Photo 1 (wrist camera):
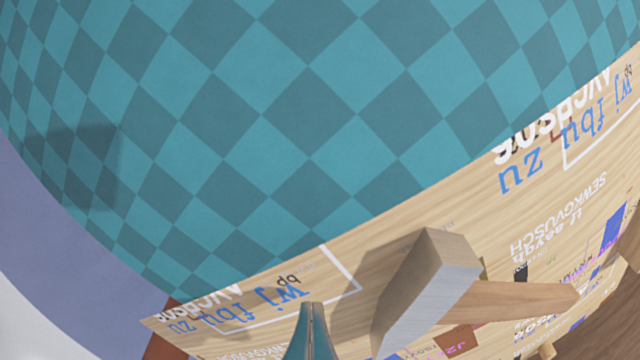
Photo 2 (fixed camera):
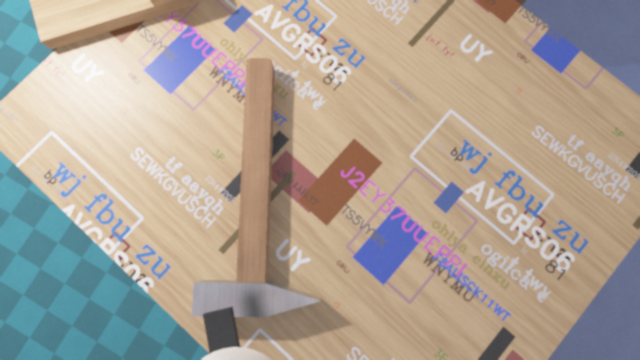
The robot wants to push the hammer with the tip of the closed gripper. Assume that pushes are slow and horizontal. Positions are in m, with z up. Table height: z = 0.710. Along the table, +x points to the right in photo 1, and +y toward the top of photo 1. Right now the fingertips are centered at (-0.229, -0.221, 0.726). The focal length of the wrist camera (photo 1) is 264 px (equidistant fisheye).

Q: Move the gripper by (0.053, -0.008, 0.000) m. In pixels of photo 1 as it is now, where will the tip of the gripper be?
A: (418, 307)

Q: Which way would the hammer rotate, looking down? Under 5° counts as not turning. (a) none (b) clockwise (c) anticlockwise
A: a
